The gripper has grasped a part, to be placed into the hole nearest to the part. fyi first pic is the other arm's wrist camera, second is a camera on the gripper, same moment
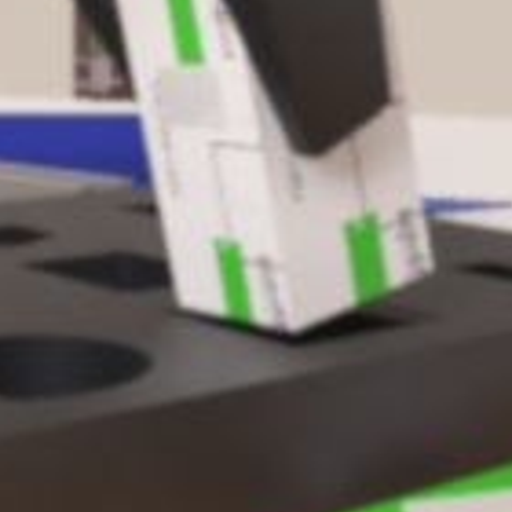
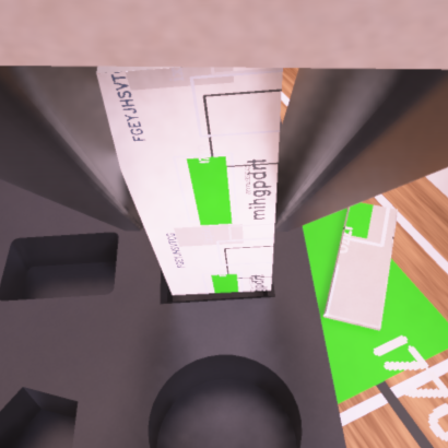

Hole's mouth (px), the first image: (304, 314)
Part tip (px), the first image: (305, 288)
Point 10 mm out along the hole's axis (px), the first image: (304, 254)
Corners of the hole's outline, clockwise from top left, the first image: (172, 311), (311, 288), (436, 316), (295, 344)
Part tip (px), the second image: (220, 248)
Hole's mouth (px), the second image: (215, 255)
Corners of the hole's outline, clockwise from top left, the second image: (167, 222), (258, 216), (268, 292), (166, 298)
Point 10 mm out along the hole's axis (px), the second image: (213, 235)
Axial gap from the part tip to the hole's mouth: 5 mm
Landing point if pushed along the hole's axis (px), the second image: (220, 258)
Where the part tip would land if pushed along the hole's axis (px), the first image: (305, 317)
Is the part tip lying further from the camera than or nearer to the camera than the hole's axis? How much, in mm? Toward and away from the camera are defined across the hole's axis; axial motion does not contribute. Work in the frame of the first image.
2 mm nearer
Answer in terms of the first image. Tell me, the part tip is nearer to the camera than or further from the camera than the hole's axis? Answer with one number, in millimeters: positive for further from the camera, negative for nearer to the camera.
-2
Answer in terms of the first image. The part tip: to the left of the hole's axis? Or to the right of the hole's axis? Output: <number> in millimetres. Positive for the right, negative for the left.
0
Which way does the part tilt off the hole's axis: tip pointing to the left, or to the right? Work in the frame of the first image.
Right
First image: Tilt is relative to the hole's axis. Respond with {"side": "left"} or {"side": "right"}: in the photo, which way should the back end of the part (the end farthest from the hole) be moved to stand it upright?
{"side": "right"}
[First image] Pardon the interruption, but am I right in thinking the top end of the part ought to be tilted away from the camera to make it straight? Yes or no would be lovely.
Yes
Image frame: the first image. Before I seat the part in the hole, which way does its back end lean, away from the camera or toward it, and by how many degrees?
Toward the camera, by 6 degrees.
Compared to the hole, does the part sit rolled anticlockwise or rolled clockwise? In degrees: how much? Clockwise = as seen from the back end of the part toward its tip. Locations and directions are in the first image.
2° clockwise
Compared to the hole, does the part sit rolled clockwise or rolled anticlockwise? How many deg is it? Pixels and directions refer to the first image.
2° clockwise
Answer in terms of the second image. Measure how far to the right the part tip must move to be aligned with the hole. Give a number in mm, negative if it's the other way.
-2
